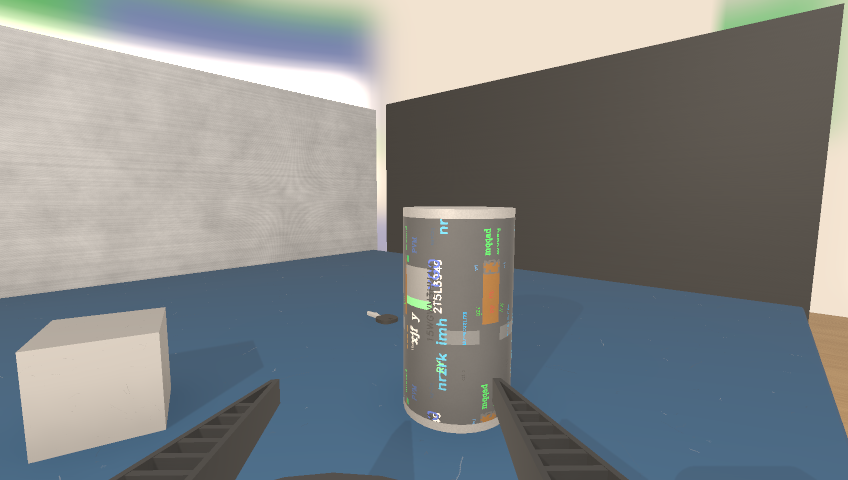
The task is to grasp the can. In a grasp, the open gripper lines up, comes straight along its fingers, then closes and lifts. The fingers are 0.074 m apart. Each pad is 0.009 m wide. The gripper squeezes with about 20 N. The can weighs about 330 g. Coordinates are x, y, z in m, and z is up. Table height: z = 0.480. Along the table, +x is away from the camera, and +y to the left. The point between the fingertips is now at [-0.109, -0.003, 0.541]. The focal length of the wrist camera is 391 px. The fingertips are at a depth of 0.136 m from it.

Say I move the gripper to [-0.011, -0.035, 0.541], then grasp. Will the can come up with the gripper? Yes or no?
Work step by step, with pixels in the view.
Open fingertips: [394, 310] and [517, 309]
Their height above the table: 0.061 m
Way in: clear.
The fingers overlap it by 0.027 m from their tips.
Width at the pads: 0.064 m
Once gripped, the pads press on it about 10° from head-on.
Weight: about 330 g
Center of mass: [457, 307]
The pads can hold that.
Answer: Yes

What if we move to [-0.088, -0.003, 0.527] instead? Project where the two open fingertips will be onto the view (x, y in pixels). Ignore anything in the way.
[300, 398] and [482, 397]

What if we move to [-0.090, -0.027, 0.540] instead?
[357, 370] and [543, 369]
